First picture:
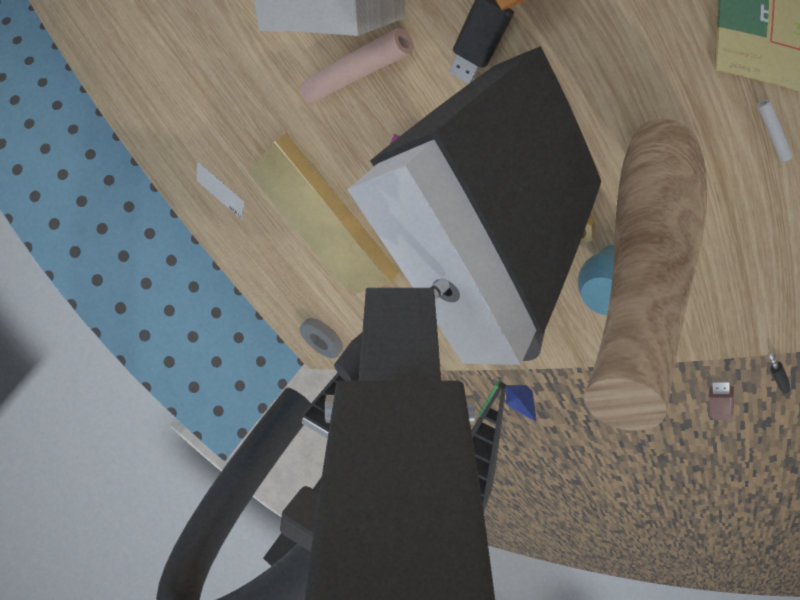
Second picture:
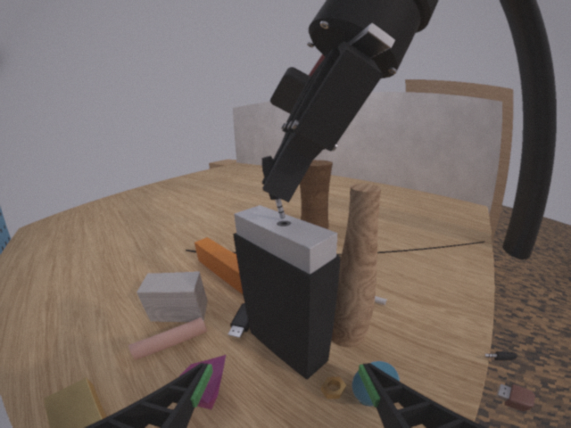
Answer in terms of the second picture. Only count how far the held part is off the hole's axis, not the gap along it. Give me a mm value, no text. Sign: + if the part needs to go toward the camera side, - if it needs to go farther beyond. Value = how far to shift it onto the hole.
5
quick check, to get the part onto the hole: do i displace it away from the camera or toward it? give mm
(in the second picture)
toward the camera, 5 mm
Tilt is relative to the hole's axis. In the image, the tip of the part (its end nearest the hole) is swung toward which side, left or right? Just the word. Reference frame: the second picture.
right
